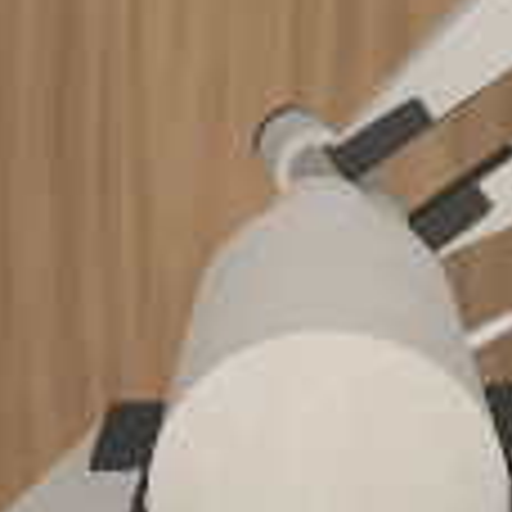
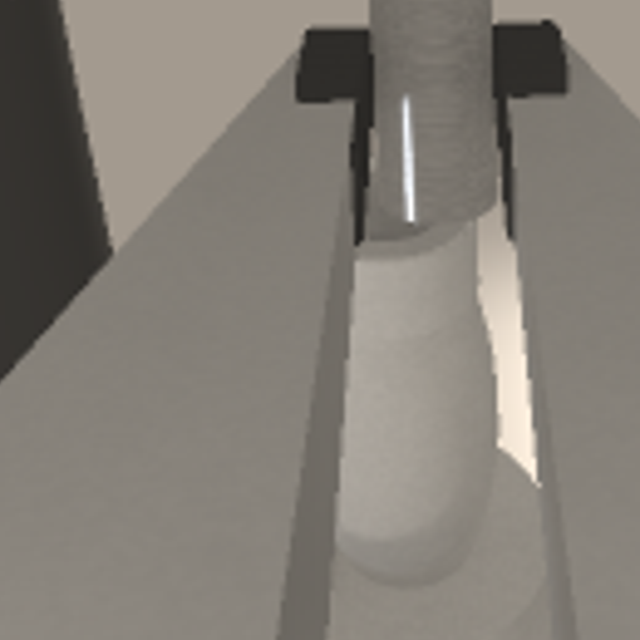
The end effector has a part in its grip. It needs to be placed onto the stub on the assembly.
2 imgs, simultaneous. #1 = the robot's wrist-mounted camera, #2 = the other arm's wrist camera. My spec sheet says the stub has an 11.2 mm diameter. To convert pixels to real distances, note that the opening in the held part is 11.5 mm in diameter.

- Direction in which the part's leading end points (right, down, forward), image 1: [0.03, -0.21, 0.98]
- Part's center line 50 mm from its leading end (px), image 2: (410, 588)
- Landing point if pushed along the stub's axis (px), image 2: (386, 165)
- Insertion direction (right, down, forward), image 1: [-0.09, -0.13, 0.99]

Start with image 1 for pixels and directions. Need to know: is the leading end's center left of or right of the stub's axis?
Left

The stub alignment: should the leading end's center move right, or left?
Right
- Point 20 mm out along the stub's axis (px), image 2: (447, 388)
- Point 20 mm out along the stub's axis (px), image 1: (397, 257)

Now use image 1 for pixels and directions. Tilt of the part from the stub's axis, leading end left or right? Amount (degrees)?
Right, 7 deg
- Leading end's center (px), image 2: (388, 203)
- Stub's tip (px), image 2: (438, 195)
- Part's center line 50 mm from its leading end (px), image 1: (324, 354)
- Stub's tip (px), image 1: (372, 230)
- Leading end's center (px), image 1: (322, 233)

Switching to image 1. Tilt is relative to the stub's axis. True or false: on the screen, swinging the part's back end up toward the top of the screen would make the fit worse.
False

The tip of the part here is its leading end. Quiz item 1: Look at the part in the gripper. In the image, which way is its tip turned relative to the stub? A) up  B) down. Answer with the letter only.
A
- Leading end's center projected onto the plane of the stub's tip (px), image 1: (318, 228)

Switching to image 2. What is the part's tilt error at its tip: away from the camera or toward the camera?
The tip is off by 9° toward the camera.

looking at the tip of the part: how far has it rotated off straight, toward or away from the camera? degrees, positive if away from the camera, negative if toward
-9°
